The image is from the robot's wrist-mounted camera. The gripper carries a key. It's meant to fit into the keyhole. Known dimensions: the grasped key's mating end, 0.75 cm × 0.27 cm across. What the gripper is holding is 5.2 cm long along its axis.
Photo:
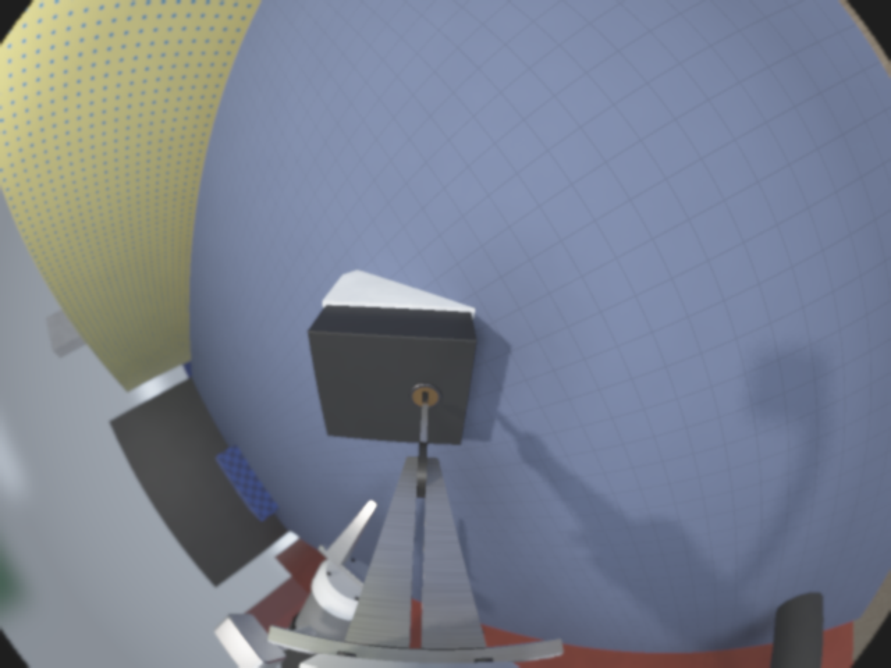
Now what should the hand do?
It's lined up and straight, so guide it straight in.
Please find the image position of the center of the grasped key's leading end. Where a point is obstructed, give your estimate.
[425, 405]
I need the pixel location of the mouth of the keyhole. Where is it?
[425, 397]
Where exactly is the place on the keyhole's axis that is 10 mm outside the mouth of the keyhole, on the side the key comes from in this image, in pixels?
[424, 410]
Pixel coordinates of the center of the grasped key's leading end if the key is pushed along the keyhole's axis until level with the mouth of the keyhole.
[425, 397]
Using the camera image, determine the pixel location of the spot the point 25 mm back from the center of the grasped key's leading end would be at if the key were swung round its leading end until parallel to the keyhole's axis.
[423, 441]
